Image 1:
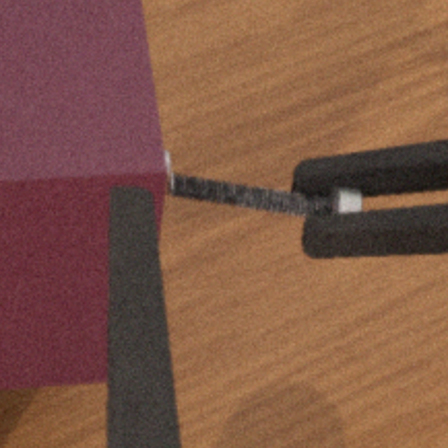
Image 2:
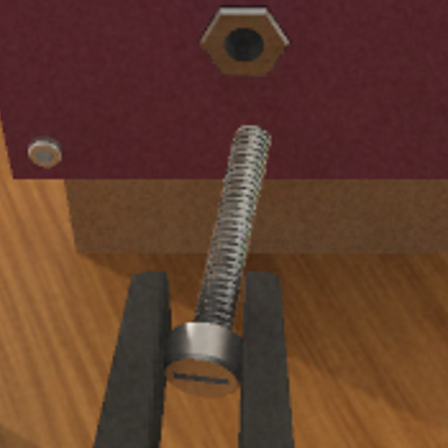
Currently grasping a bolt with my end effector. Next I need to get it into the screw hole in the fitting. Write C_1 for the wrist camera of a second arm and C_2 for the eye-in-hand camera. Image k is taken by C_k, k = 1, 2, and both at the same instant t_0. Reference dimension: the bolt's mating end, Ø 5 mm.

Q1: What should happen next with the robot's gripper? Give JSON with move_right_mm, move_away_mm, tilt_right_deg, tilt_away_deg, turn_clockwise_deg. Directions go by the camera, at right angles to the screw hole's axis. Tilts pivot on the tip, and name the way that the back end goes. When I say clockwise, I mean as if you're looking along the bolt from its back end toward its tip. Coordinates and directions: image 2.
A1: {"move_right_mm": -1.6, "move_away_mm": -9.3, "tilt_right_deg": 8, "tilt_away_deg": -10, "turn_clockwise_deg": 0}
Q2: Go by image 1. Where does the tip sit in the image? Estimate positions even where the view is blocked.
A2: (168, 184)
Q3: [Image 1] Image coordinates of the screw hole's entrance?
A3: (136, 161)
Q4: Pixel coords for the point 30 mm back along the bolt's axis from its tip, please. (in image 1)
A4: (318, 208)
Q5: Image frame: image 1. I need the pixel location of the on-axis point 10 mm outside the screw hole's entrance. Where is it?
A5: (189, 158)
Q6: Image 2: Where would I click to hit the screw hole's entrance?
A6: (244, 45)
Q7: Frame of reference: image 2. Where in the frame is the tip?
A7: (253, 136)
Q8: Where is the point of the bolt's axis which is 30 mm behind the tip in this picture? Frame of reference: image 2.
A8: (212, 325)
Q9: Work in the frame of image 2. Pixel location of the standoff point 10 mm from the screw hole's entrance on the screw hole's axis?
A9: (242, 92)
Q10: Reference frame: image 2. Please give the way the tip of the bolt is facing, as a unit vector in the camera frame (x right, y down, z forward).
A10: [0.15, -0.85, 0.51]
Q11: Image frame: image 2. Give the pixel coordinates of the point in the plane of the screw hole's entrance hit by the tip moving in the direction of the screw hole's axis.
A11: (254, 104)
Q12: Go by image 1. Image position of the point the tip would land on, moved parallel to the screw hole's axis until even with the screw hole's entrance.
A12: (133, 186)
